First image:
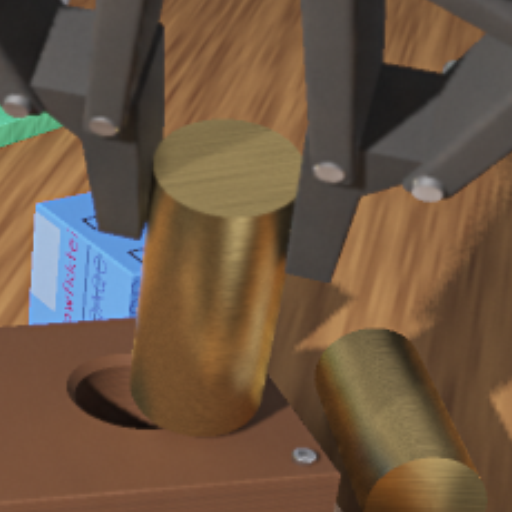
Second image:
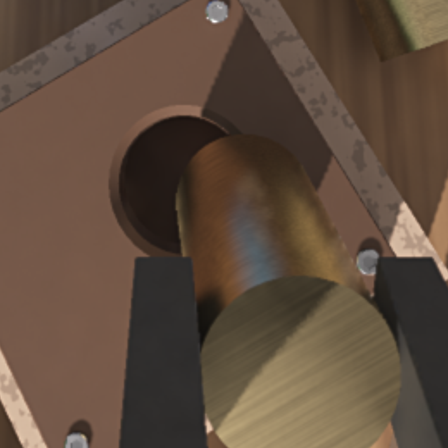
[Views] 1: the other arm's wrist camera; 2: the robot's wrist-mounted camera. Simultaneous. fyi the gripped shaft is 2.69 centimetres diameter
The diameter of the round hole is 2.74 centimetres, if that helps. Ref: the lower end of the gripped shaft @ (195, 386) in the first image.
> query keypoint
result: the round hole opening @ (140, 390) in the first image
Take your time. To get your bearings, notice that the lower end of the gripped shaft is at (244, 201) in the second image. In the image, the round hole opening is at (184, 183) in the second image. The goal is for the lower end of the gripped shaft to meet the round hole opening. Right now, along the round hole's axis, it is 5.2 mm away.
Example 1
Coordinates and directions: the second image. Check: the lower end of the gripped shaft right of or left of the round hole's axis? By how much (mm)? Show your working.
Tip at (244, 201), round hole at (184, 183)
Gap along the axis ≈ 5.2 mm
Pushed straight in, it lands at (243, 199)
Its miss has a component of 58.2 px right
Scale that way ≈ 4.93 px/mm
Offset = 58.2 / 4.93 = 11.8 mm
Answer: right, 11.8 mm
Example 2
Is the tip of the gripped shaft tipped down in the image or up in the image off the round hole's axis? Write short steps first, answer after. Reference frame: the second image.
Tip at (244, 201)
50 mm back along its center line: (287, 338)
If it were straight, that would be at (263, 229)
The difference has a component of 111.5 px down in the image
At about 7.57 px/mm, that's 111.5 / 7.57 = 14.7 mm
Its rear end leans asin(14.7 / 50) = 17° that way, so its tip points up in the image
Answer: up
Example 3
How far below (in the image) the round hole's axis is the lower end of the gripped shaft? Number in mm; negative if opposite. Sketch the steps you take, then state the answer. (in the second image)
Tip at (244, 201), round hole at (184, 183)
Gap along the axis ≈ 5.2 mm
Pushed straight in, it lands at (243, 199)
Its miss has a component of 15.7 px down in the image
Scale that way ≈ 5.21 px/mm
Offset = 15.7 / 5.21 = 3.0 mm
Answer: 3.0
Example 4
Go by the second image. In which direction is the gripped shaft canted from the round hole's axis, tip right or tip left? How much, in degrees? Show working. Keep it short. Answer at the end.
Tip at (244, 201)
50 mm back along its center line: (287, 338)
If it were straight, that would be at (263, 229)
The difference has a component of 21.3 px right
At about 7.01 px/mm, that's 21.3 / 7.01 = 3.0 mm
Its rear end leans asin(3.0 / 50) = 3° that way, so its tip points left
Answer: left, 3°
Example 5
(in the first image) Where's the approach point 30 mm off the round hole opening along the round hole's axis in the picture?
(153, 263)
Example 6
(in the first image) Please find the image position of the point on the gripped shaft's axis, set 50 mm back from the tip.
(223, 205)
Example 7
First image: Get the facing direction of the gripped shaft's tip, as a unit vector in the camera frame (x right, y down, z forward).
[0.06, 0.67, 0.74]
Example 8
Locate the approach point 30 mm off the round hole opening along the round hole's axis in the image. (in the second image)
(183, 194)
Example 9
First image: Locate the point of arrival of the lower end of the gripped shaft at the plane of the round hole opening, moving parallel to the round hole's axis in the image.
(192, 408)
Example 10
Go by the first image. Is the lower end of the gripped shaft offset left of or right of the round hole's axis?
right
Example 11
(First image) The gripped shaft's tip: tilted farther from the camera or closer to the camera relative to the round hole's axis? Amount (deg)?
farther, 17°
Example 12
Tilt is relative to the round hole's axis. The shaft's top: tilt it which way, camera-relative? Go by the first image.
Away from the camera.
